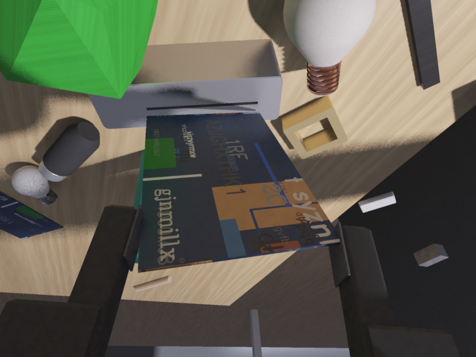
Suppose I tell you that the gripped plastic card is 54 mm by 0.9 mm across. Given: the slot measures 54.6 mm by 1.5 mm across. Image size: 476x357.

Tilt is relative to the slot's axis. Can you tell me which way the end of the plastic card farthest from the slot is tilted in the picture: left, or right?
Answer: Right

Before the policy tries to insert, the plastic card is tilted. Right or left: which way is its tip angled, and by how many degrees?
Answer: Left, 8 degrees

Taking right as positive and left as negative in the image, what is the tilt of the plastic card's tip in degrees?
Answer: -8°

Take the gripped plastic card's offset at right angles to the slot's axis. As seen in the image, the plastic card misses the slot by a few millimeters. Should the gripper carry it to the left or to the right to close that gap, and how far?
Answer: To the left, 1.3 mm

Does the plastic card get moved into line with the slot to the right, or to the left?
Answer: left

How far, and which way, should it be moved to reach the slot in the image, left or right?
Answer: 1.3 mm left

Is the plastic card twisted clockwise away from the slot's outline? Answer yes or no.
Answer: Yes

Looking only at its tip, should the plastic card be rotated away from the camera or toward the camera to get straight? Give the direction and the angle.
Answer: Toward the camera, 15°

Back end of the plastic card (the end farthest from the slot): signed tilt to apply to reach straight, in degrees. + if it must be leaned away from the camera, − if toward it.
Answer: 15°
